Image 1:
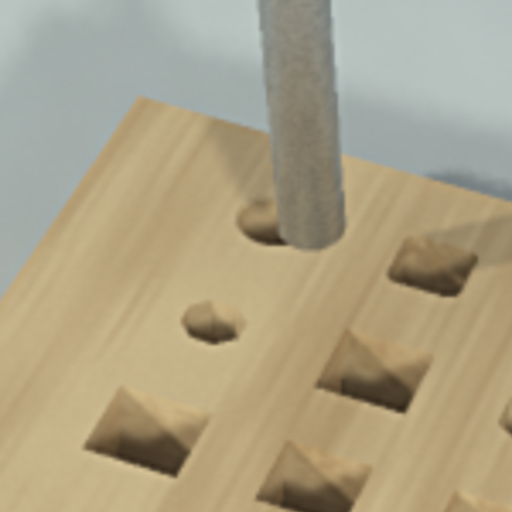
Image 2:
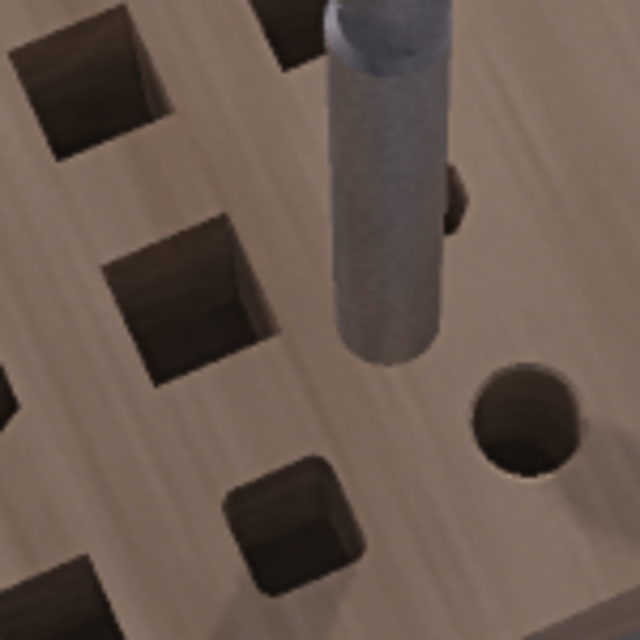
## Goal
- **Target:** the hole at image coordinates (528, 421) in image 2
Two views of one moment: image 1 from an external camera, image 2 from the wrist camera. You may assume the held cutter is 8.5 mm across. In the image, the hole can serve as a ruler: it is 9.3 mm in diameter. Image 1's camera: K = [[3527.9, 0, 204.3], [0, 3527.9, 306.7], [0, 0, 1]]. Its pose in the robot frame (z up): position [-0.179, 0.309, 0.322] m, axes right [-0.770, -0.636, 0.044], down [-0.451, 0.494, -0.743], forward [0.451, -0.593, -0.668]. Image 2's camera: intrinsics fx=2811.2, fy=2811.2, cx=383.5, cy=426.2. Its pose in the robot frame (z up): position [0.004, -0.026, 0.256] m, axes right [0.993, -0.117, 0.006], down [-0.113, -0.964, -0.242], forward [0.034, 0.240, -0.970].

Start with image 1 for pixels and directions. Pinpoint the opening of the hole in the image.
(275, 220)

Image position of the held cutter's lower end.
(312, 230)

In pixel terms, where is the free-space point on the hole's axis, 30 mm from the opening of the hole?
(289, 34)

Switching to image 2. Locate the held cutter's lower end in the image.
(387, 323)

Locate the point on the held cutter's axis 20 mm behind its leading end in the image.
(388, 204)

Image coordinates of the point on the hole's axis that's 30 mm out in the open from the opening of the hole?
(551, 321)

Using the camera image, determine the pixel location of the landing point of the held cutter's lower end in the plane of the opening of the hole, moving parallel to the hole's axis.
(387, 353)

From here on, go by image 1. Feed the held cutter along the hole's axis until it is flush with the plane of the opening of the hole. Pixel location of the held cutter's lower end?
(307, 286)

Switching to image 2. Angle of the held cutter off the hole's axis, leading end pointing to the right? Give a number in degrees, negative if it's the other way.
0.3

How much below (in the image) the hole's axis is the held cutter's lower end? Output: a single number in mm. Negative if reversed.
-5.9

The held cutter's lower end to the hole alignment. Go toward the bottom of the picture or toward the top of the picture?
down

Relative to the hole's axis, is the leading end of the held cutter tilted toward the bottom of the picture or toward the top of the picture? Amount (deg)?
9.9 deg down

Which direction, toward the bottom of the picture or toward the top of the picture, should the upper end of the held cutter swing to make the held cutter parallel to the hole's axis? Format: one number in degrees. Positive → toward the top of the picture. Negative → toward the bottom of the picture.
-9.9
